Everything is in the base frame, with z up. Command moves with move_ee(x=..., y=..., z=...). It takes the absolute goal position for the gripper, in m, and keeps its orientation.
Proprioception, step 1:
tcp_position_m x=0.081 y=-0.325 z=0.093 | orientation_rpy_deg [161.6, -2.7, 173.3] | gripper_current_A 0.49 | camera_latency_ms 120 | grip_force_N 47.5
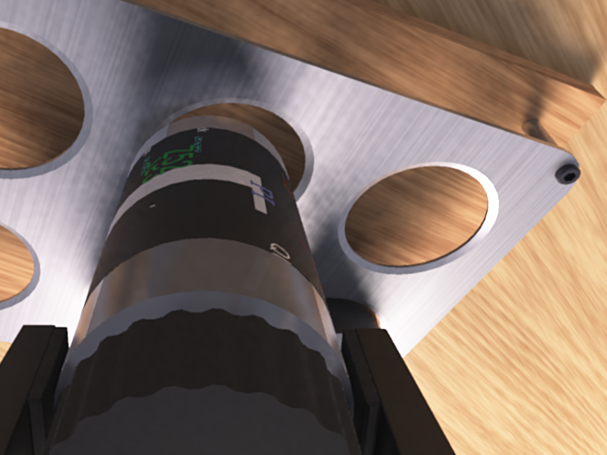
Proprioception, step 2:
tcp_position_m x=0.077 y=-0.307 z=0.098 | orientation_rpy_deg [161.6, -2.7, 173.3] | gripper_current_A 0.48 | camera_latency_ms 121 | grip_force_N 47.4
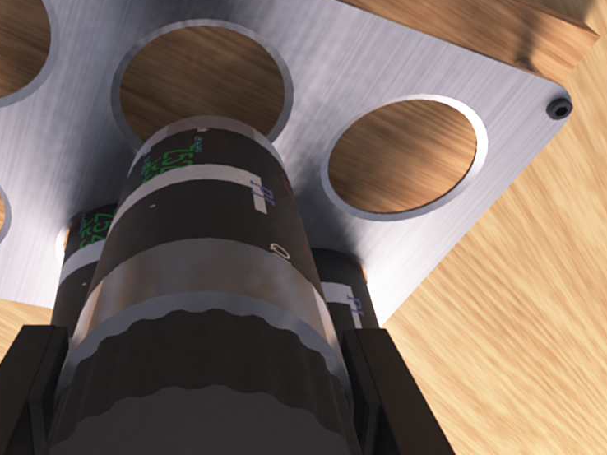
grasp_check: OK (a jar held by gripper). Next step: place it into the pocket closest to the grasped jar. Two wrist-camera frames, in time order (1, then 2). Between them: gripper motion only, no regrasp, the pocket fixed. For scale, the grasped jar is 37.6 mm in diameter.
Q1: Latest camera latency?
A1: 121 ms
